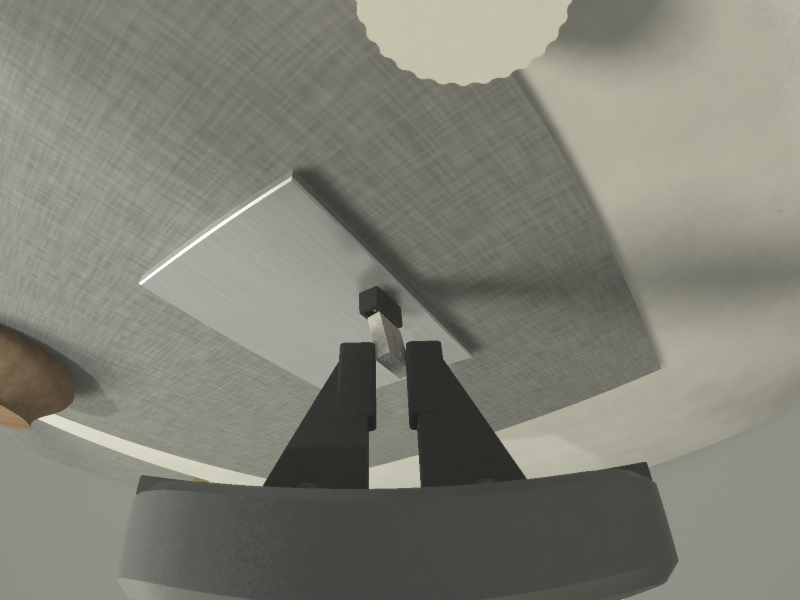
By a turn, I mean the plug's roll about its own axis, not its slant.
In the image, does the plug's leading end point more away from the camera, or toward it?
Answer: Away

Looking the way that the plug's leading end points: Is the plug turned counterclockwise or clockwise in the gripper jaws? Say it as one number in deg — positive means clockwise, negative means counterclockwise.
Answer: -31
